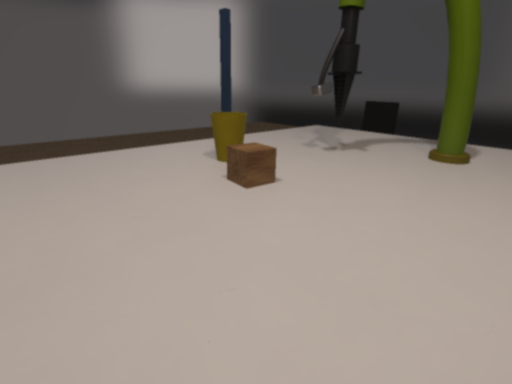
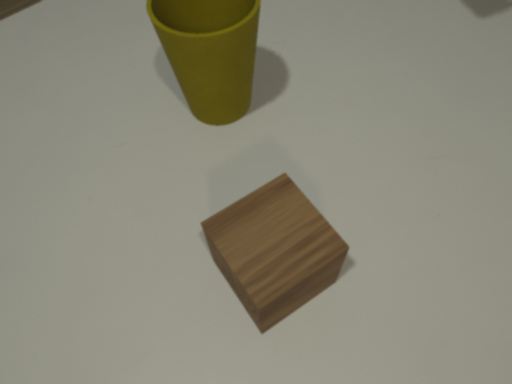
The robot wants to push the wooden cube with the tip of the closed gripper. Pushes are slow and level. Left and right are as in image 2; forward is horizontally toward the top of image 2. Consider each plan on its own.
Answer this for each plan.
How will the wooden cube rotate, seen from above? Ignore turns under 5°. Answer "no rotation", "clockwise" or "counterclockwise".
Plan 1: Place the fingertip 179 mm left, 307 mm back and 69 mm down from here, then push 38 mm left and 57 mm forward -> counterclockwise
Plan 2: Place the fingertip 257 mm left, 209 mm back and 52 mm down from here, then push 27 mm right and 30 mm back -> clockwise
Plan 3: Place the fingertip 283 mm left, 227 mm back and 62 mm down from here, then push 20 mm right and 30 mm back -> counterclockwise
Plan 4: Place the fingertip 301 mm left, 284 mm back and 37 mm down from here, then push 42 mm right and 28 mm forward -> clockwise
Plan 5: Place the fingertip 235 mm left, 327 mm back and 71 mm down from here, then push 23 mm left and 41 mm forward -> clockwise
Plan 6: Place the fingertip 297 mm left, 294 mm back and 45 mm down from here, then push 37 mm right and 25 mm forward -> clockwise
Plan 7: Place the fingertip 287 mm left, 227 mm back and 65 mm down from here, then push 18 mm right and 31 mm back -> counterclockwise
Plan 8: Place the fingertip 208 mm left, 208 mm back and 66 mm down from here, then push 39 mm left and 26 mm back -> counterclockwise
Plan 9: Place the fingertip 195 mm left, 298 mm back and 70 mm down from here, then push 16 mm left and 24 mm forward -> counterclockwise
